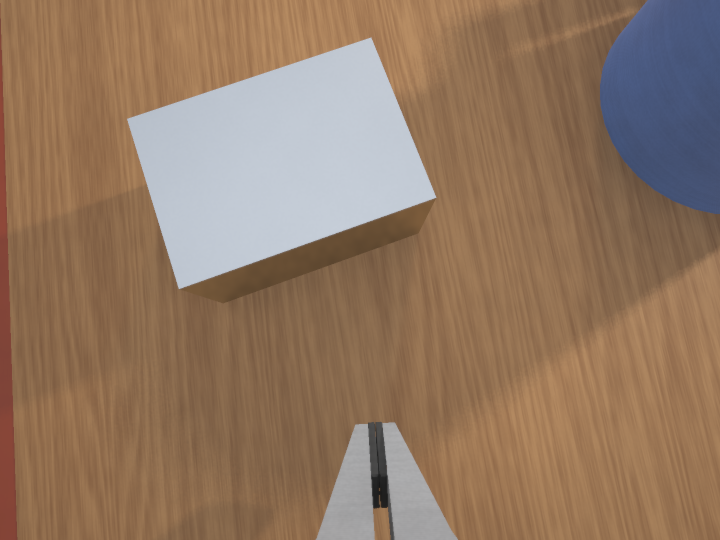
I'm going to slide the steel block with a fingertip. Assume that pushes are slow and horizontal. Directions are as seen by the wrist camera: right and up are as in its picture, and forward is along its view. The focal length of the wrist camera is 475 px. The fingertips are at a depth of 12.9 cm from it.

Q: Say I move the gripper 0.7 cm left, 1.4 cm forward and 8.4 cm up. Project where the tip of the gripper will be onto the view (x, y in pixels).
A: [350, 142]

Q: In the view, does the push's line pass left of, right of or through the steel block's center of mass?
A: Right of it

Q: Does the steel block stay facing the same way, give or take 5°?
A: No
